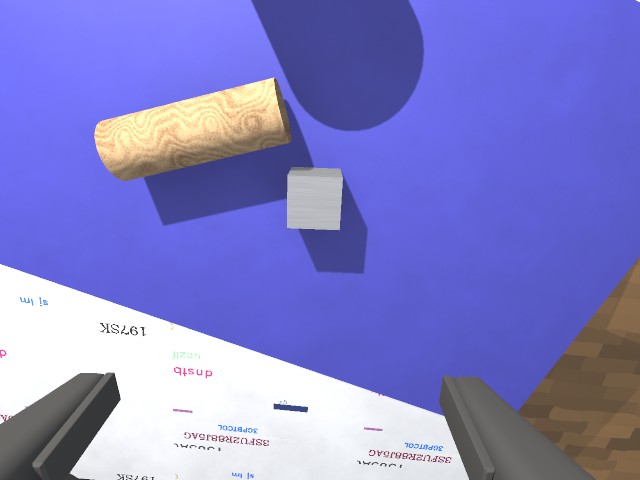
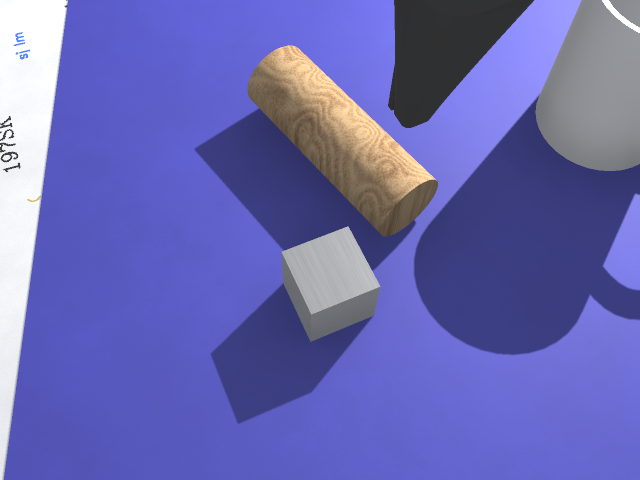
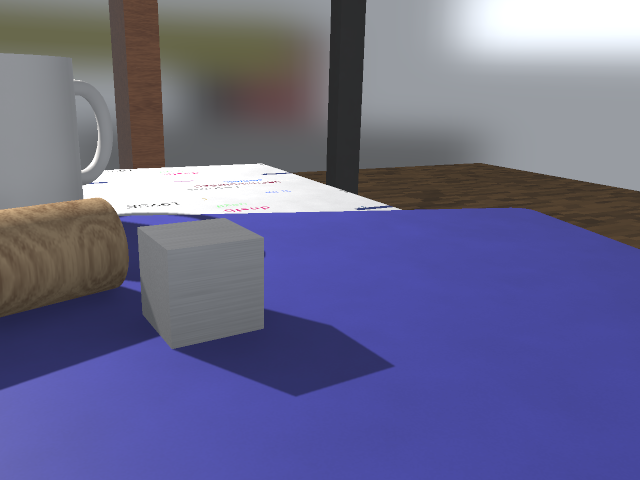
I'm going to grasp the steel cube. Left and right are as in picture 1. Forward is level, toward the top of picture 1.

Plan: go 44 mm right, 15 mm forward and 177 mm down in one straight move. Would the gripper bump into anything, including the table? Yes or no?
Yes
